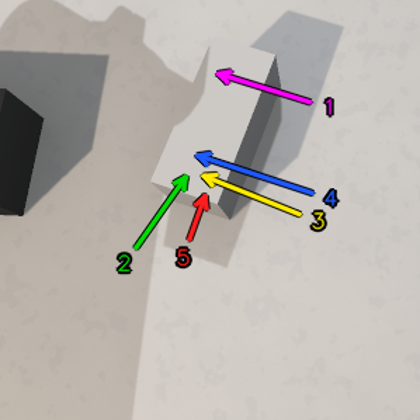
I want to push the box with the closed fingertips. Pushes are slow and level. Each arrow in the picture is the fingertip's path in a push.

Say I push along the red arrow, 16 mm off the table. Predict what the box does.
It slides along with almost no turn.
